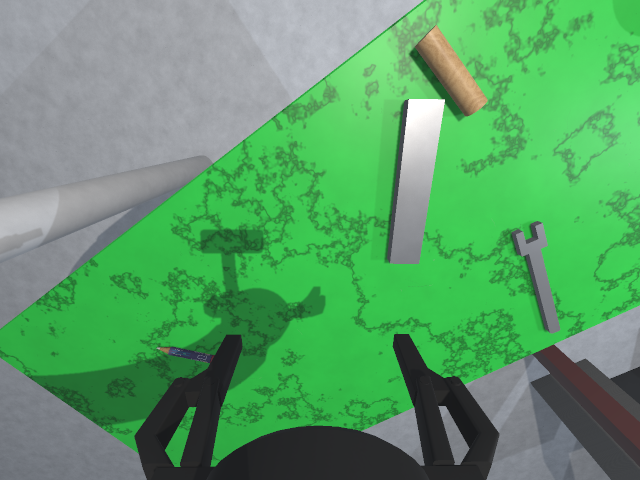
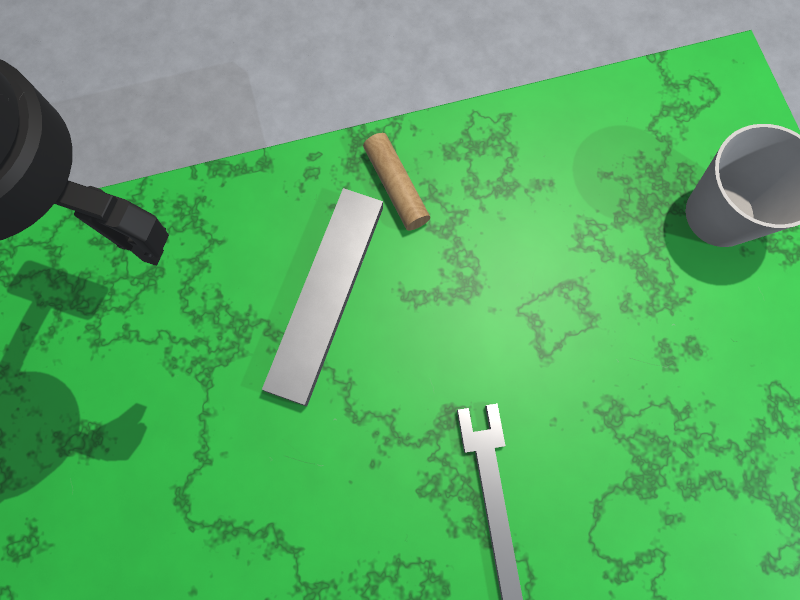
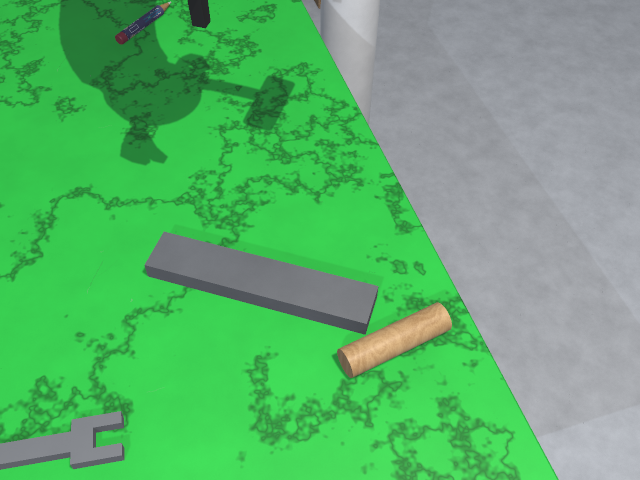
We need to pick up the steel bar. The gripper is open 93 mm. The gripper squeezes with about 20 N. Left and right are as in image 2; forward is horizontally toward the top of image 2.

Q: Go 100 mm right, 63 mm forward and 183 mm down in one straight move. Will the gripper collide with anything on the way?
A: No
